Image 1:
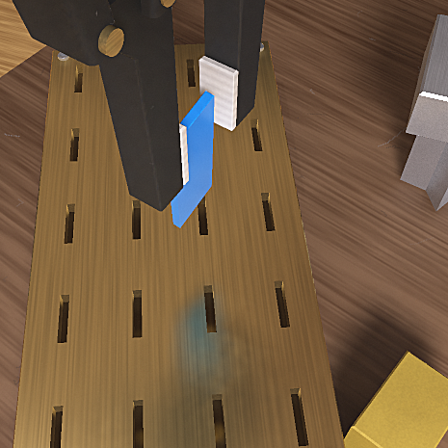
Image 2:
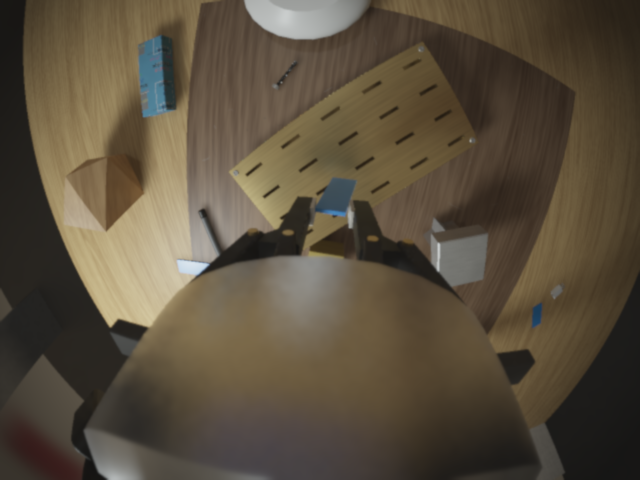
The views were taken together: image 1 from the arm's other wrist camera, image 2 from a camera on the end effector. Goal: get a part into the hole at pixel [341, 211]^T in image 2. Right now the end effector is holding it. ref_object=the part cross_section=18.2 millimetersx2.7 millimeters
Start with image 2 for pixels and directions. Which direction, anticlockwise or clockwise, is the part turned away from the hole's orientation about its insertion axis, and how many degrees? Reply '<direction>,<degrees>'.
clockwise,38
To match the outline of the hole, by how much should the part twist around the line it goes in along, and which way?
Anticlockwise, 38°.
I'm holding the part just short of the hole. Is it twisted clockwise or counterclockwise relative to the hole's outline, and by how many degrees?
Clockwise, 38 degrees.
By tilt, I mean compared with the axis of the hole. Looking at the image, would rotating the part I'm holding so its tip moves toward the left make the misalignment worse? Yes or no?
No
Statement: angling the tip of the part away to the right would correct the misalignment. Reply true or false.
false
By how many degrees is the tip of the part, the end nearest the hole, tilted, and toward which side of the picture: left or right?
12° to the right
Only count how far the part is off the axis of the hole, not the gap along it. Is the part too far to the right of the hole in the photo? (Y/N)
Y
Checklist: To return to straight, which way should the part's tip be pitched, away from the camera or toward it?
The tip should be pitched 7° away from the camera.
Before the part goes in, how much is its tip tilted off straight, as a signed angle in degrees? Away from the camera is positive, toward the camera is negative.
-7°
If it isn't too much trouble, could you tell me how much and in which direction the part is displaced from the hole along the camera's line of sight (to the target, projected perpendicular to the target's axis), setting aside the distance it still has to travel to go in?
36.0 mm toward the camera
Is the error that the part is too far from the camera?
No
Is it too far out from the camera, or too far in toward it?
Too far in toward the camera, 36.0 mm.
